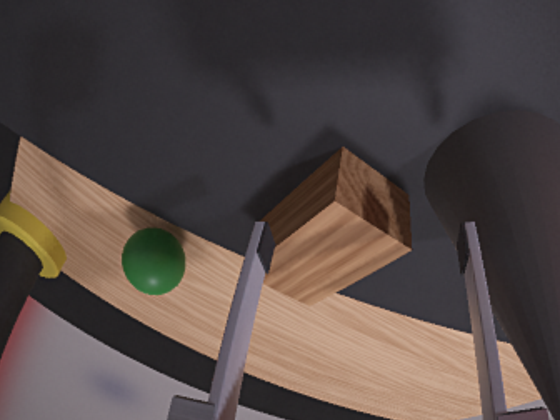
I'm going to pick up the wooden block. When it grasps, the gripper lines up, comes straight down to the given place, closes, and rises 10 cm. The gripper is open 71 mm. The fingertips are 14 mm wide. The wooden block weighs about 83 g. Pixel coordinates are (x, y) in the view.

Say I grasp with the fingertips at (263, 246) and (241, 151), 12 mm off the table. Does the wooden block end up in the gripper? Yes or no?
No
